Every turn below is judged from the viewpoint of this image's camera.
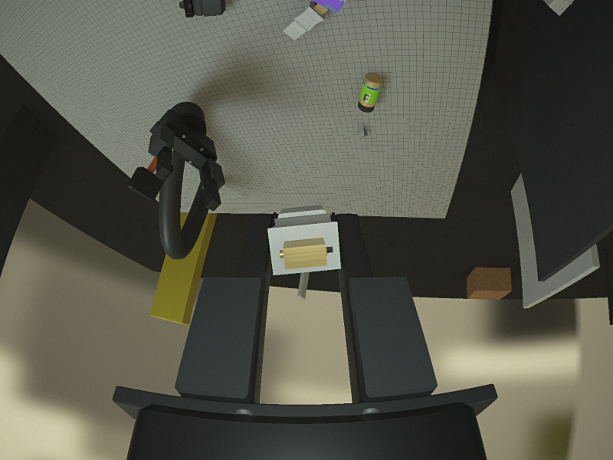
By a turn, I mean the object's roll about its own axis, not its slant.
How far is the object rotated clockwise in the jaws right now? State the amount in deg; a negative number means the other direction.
-6
